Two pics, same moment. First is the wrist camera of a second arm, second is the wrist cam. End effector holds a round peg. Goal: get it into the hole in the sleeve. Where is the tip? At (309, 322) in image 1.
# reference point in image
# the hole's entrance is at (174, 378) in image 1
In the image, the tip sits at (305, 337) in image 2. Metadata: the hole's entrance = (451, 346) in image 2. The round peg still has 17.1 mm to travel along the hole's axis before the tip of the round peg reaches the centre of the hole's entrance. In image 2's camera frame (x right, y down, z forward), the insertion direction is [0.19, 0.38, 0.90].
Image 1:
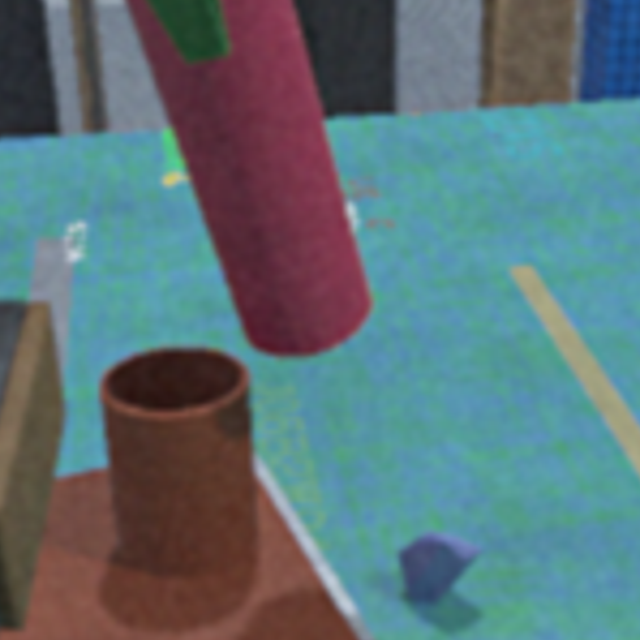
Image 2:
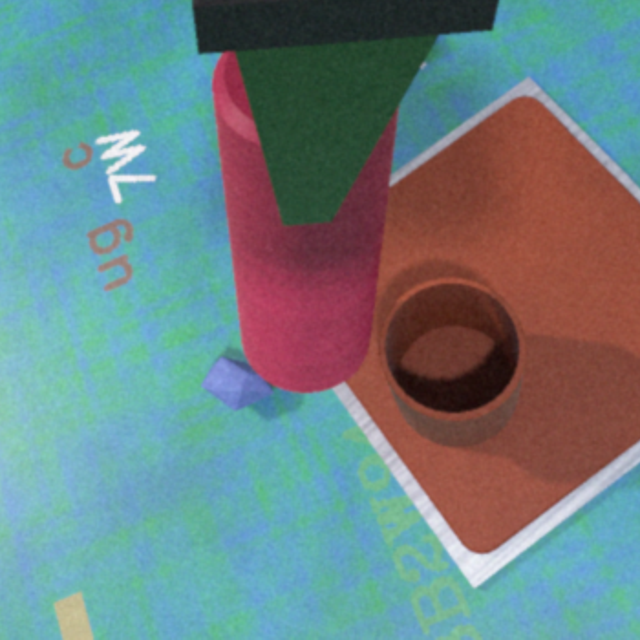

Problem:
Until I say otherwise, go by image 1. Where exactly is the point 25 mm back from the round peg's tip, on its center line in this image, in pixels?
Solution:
(280, 227)
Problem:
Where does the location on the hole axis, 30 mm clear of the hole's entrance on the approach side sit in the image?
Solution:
(163, 257)
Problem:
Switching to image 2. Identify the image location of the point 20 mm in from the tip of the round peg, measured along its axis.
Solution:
(305, 292)
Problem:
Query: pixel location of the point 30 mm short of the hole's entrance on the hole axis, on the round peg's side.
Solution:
(447, 311)
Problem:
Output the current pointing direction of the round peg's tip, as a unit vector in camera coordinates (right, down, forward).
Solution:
[0.02, 0.59, 0.81]
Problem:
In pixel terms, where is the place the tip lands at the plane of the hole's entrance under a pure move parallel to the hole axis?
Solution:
(317, 354)
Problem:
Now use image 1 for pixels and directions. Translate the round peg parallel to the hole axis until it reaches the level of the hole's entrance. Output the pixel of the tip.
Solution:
(311, 390)
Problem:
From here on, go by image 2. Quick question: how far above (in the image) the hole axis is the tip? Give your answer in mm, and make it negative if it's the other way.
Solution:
-1
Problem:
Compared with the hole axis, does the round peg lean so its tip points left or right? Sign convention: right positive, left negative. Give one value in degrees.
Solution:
-9.5
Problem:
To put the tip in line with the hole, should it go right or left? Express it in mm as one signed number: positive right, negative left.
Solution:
32
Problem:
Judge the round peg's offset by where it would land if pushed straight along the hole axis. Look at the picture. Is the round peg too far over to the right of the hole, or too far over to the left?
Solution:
left
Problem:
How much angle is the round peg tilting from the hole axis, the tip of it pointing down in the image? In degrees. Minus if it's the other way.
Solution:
13.0
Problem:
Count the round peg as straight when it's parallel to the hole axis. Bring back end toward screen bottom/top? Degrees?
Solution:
Toward screen bottom, 13.0°
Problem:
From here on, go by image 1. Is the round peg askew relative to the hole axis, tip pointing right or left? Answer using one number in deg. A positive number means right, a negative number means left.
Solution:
13.2
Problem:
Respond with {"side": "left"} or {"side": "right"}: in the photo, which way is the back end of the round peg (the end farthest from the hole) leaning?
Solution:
{"side": "left"}
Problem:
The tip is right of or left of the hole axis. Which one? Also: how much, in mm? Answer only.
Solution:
31 mm right
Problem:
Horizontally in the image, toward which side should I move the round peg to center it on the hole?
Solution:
The left.
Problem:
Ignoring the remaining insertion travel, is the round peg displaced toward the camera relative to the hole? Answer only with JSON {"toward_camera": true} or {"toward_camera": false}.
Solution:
{"toward_camera": true}
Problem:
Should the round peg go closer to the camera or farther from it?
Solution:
Farther
